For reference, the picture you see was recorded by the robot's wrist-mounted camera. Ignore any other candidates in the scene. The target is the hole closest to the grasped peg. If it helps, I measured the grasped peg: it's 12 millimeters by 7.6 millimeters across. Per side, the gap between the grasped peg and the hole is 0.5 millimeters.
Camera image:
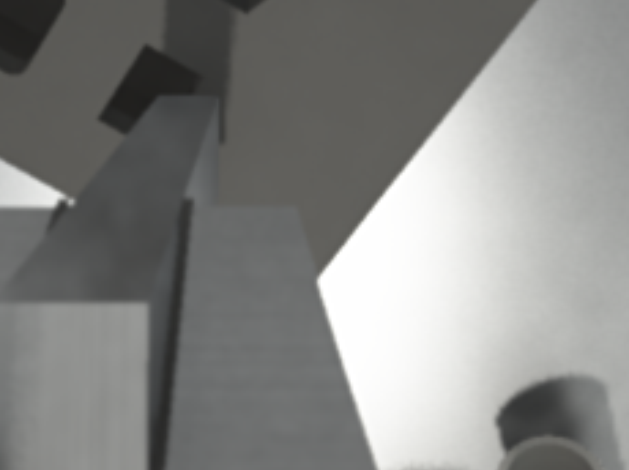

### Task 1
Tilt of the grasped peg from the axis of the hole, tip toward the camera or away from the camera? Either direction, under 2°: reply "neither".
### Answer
Away

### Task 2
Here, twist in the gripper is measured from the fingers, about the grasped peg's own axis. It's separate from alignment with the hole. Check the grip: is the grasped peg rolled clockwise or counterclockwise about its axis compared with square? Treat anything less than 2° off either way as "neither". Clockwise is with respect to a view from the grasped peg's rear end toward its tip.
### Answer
neither

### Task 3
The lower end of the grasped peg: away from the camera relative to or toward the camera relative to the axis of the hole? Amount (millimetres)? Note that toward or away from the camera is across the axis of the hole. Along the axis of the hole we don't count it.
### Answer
Away, 3.0 mm

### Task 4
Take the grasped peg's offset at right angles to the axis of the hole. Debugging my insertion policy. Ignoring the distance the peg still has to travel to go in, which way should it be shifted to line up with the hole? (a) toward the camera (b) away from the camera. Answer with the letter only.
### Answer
a

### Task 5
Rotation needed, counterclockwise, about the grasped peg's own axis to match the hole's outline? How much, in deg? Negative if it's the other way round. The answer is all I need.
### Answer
-32
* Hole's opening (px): (149, 98)
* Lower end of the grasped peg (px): (189, 143)
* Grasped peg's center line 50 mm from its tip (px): (137, 266)
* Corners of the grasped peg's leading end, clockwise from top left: (159, 95), (219, 95), (219, 192), (158, 191)
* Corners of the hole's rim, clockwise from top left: (145, 42), (204, 77), (153, 152), (96, 119)
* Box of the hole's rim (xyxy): [96, 42, 204, 152]
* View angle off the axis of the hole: 31°
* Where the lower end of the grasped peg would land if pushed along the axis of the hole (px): (191, 132)
